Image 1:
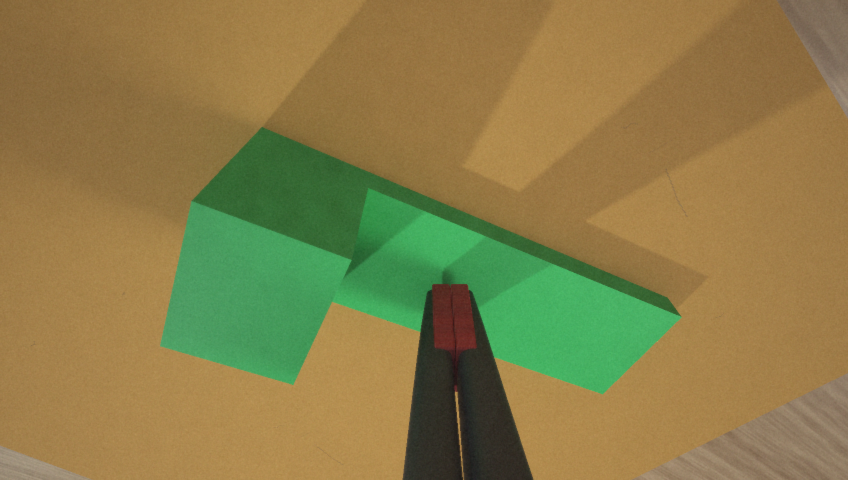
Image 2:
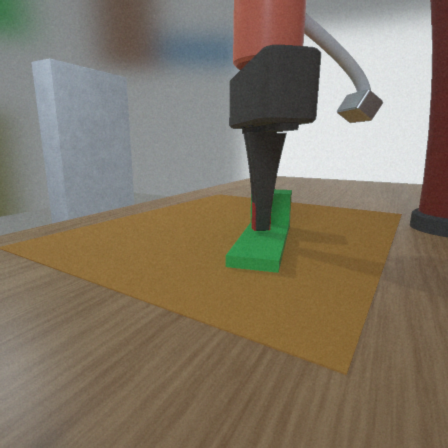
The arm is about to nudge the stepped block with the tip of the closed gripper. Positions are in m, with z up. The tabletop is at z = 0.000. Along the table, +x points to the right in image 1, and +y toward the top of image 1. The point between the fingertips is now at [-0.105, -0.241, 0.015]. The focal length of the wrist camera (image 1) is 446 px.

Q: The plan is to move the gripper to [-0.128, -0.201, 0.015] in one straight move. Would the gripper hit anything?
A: Yes.

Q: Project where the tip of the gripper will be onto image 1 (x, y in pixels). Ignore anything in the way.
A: [373, 199]

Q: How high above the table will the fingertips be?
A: 0.015 m
